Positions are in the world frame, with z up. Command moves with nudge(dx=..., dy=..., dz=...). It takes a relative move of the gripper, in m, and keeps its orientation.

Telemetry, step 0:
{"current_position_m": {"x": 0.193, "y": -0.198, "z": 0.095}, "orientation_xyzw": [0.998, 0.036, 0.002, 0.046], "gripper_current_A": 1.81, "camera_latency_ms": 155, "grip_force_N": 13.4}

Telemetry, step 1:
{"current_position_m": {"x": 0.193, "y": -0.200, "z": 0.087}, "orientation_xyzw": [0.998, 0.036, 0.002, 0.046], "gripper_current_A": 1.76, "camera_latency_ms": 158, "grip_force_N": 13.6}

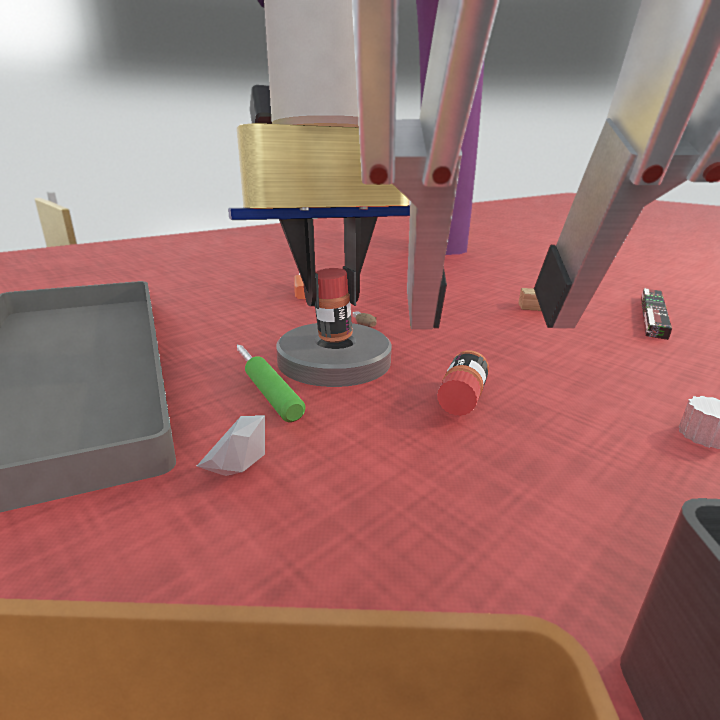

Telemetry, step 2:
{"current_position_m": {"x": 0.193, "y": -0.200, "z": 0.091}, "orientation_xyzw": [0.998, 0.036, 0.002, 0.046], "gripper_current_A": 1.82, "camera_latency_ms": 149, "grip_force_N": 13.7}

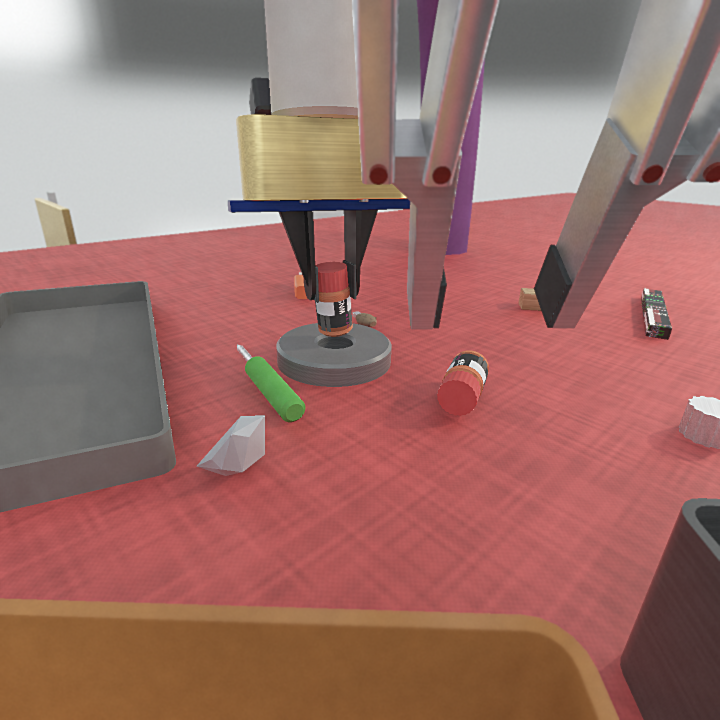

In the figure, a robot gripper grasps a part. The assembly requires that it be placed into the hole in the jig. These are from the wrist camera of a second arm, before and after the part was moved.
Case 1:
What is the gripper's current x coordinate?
0.193
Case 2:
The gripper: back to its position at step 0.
nudge(dx=0.000, dy=0.002, dz=0.004)
